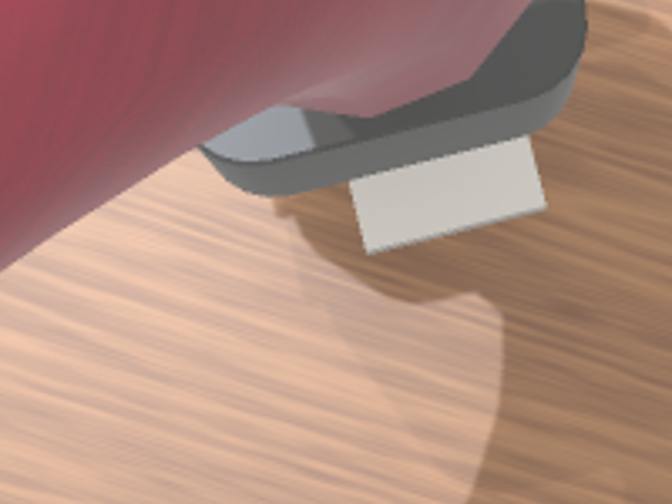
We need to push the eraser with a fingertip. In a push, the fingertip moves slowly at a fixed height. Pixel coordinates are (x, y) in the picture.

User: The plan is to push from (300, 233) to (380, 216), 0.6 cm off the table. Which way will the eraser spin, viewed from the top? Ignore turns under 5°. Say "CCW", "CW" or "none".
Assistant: none
